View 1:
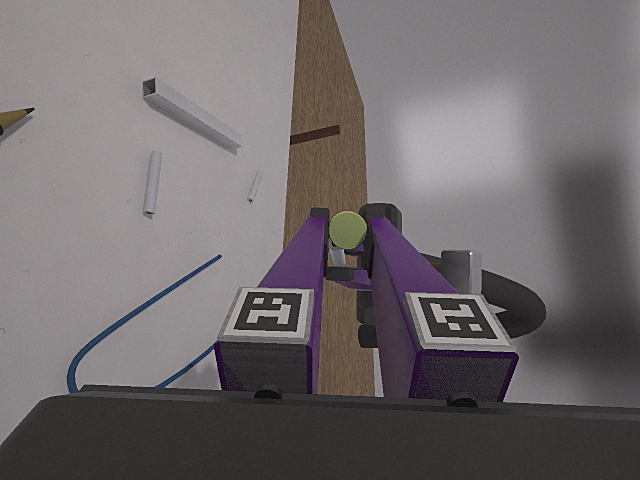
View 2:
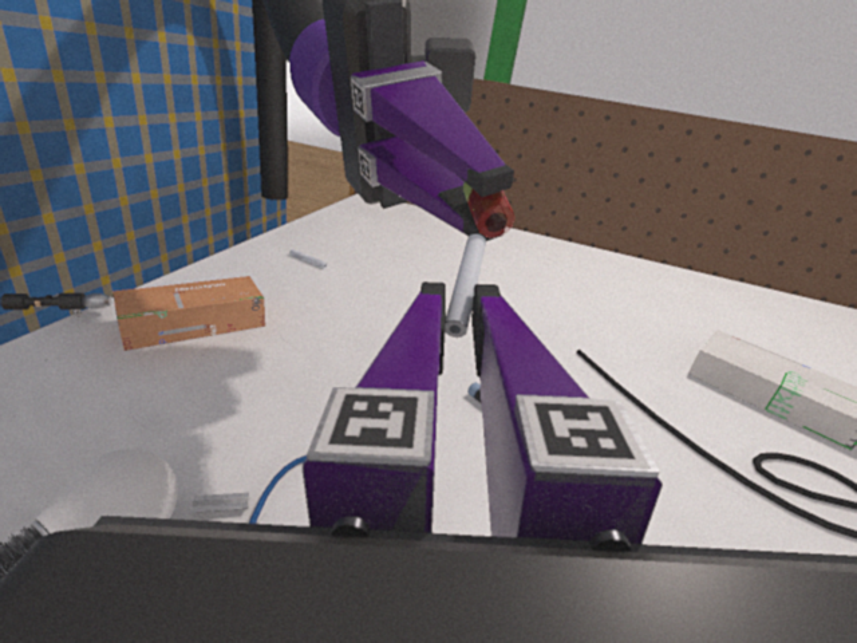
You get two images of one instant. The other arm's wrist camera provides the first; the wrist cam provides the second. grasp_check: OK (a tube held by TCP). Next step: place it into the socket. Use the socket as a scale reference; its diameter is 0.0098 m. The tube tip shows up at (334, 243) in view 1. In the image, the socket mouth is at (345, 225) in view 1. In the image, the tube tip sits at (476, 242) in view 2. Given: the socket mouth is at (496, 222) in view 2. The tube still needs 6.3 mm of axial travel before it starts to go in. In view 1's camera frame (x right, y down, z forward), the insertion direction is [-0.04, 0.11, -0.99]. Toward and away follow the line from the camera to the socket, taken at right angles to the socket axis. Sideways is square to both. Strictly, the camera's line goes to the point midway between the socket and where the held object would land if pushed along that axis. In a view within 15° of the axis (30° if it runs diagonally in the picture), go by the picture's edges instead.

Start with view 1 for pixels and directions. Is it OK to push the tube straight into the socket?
No. Tilt the tube's back end 4 degrees left and 21 degrees up in the image, pivoting on its tip. Move the tube 5 mm right and 9 mm up in the image. Then push it straight in.
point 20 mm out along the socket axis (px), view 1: (343, 223)
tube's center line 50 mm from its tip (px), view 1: (339, 260)
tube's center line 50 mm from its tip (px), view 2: (456, 323)
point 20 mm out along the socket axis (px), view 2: (509, 252)
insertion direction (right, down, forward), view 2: [-0.15, -0.72, 0.67]
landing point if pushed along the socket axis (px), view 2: (473, 233)
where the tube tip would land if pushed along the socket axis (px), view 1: (335, 244)
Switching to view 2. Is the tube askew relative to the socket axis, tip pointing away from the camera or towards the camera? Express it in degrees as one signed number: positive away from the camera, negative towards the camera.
12
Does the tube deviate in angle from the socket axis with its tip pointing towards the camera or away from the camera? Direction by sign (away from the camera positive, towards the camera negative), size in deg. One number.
12
